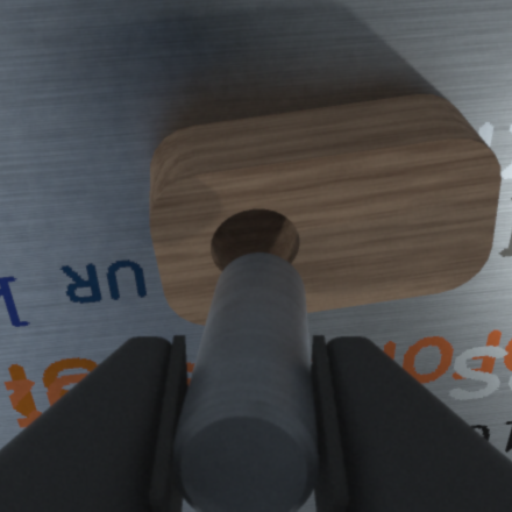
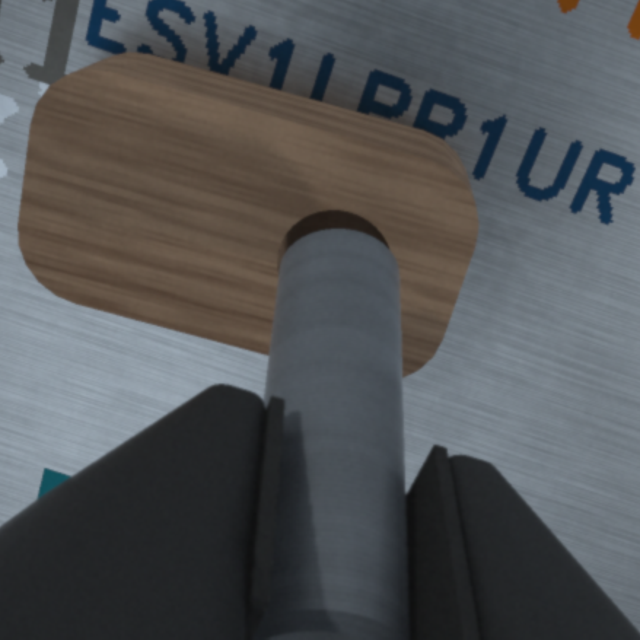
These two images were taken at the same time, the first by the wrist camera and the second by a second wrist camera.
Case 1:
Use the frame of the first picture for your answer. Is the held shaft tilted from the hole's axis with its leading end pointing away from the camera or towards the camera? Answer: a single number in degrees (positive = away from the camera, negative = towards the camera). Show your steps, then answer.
If it were straight, the held shaft would be seen about 41° from end-on
It's seen about 21° from end-on
Its rear end leans 41 - 21 = 20° towards the camera, so its leading end points away from the camera
Final answer: 20
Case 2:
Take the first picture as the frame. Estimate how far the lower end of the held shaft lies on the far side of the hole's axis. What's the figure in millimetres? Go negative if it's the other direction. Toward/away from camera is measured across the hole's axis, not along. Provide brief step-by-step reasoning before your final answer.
The first picture: leading end at (260, 292), hole at (255, 246)
The second picture: leading end at (339, 268), hole at (334, 265)
Let g be the gap along the axis, d the offset away from the first picture's camera, and s the offset to the right in the first picture
s ≈ -0.8 mm
In the first picture it looks 8.9 mm out along the axis: 0.6 g + 0.8 d = 8.9
In the second picture it looks 0.3 mm out along the axis: 0.36 g - 0.93 d - 0.01 s = 0.3
Solving: g = 10.1 mm, d = 3.6 mm
Final answer: 3.6
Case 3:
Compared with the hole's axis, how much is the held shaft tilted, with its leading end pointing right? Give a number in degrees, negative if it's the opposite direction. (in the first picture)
6
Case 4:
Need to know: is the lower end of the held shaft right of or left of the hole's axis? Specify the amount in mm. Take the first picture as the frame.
0.8 mm left
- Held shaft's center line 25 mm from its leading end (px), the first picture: (255, 350)
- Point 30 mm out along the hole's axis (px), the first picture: (276, 354)
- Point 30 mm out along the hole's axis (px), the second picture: (317, 351)
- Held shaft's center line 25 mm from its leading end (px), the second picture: (333, 406)
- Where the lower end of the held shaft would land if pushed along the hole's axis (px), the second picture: (343, 245)
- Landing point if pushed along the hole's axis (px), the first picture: (254, 260)
